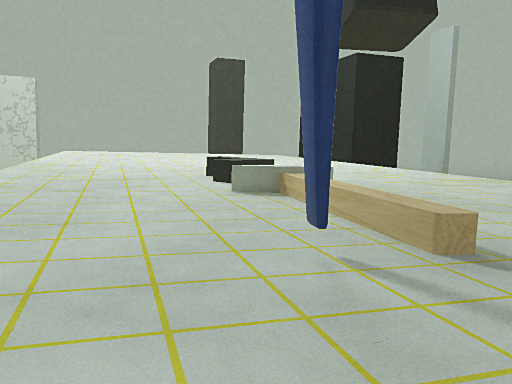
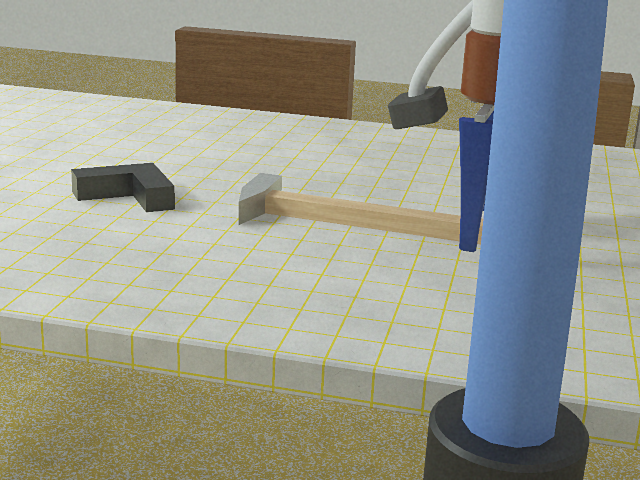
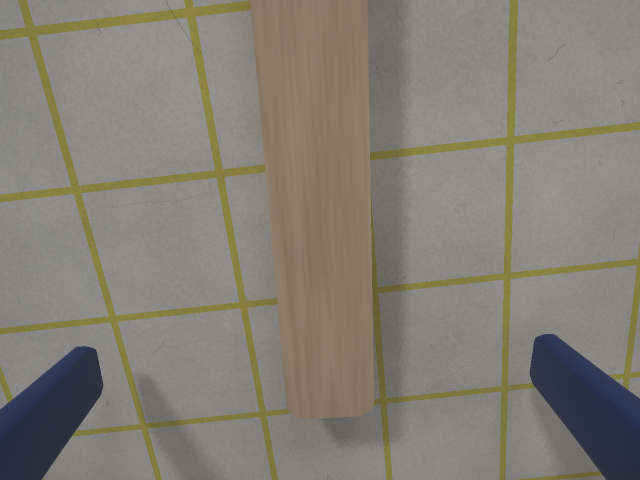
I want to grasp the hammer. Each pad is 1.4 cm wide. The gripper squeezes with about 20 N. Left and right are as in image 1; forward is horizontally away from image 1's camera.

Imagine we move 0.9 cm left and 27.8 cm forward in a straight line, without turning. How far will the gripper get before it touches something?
About 19.5 cm
